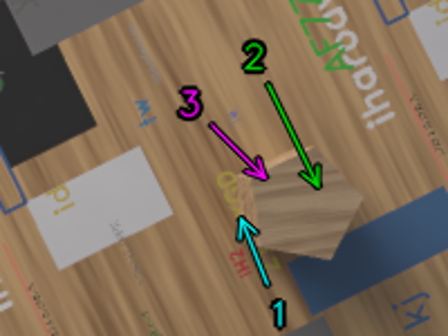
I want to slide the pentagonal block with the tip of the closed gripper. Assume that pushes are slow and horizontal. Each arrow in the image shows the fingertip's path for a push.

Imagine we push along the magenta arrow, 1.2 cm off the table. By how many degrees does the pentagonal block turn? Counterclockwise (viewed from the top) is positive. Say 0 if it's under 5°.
0
